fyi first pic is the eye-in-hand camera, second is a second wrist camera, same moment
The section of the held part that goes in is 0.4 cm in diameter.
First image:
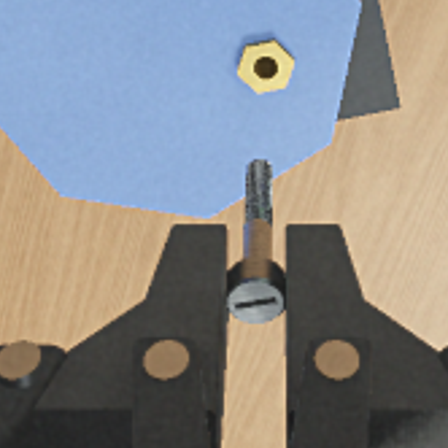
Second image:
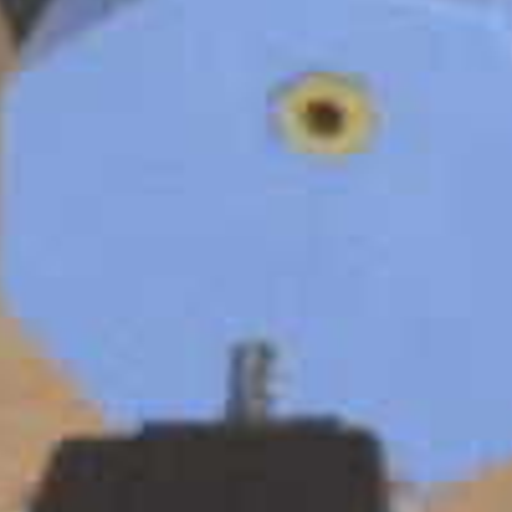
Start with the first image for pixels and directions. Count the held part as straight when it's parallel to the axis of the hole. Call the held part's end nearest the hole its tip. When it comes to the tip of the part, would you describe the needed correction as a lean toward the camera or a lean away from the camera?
Away
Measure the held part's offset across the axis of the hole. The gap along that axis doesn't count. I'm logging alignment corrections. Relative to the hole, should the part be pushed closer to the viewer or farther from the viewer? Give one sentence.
It should be pushed farther from the viewer.
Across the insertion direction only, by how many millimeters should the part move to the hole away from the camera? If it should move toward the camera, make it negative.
+0.9 mm
